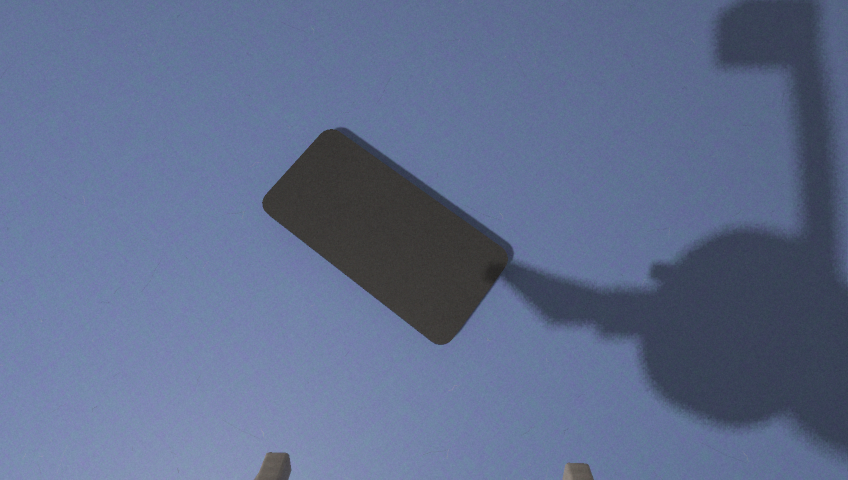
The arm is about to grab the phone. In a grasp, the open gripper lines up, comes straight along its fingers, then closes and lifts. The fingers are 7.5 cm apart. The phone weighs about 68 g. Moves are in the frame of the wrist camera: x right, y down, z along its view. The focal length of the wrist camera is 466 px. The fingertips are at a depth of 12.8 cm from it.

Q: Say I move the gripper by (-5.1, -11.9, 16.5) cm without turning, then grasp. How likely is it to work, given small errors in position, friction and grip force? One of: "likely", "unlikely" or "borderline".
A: unlikely

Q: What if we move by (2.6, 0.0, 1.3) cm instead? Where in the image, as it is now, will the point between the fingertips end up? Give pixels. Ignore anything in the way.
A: (512, 445)

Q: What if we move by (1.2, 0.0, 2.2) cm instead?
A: (463, 432)

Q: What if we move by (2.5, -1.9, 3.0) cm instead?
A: (498, 367)
